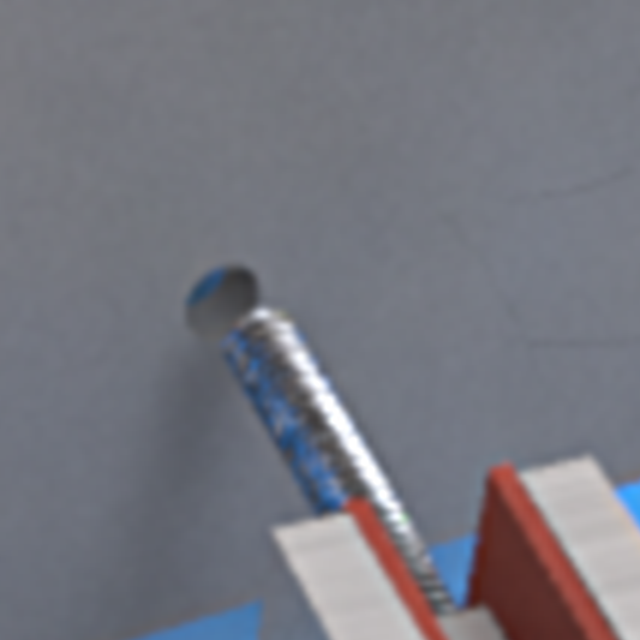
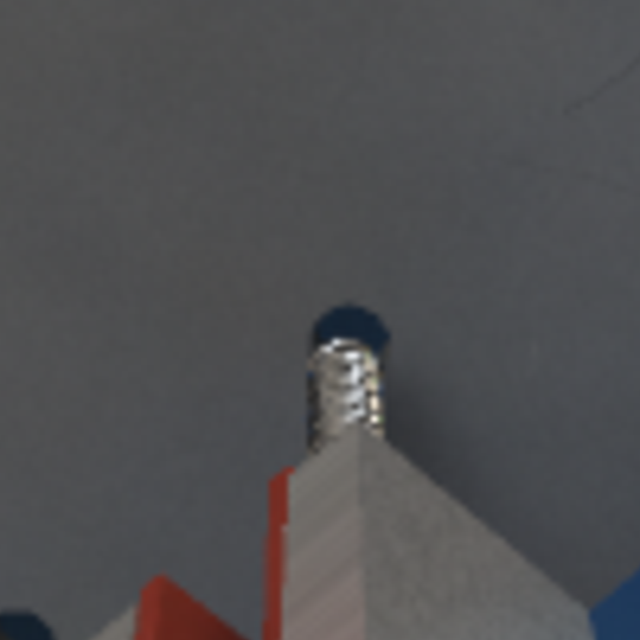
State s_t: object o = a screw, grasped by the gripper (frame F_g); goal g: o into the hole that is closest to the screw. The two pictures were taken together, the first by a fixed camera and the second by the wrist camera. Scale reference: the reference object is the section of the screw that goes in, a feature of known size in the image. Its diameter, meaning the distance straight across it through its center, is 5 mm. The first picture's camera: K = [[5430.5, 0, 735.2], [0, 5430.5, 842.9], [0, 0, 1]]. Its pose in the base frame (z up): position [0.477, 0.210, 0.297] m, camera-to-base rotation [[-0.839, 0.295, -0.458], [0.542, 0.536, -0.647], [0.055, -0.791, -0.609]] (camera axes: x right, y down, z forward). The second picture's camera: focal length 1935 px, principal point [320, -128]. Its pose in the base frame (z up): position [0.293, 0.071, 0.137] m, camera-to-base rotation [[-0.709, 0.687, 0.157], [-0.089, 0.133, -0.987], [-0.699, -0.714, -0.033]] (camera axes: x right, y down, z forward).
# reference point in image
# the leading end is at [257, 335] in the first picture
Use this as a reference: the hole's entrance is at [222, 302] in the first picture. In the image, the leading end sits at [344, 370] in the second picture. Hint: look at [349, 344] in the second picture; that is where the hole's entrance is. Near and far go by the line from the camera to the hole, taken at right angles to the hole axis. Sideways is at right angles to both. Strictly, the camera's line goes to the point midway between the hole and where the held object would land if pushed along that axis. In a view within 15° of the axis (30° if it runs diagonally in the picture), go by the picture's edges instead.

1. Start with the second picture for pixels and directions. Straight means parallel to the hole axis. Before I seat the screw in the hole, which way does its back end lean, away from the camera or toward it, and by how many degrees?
Away from the camera, by 12 degrees.
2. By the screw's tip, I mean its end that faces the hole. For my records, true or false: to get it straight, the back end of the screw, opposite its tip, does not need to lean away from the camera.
True
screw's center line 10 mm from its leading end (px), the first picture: [318, 442]
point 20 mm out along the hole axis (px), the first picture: [377, 454]
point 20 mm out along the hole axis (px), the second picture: [323, 475]
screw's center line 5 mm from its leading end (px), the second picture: [345, 417]
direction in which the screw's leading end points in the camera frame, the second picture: [0.00, -0.35, 0.94]
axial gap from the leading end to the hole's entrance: 0.005 m
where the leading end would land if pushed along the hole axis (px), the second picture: [349, 344]
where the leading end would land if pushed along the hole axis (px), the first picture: [222, 302]
